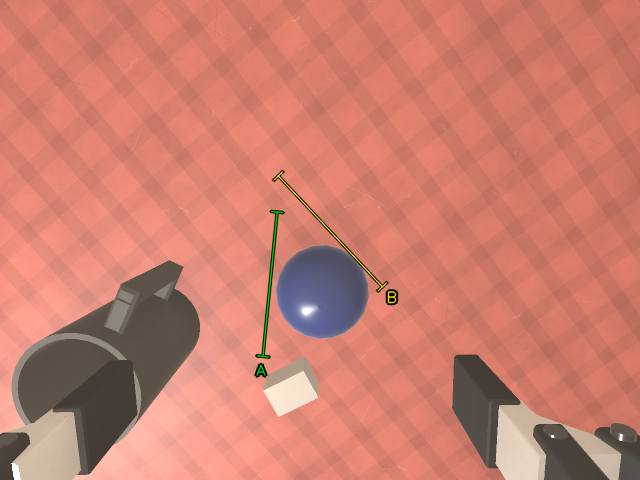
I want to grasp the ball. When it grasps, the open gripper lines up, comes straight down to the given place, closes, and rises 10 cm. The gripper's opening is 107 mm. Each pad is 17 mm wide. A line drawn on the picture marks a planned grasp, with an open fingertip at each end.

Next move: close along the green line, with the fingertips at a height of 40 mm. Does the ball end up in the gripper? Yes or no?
No
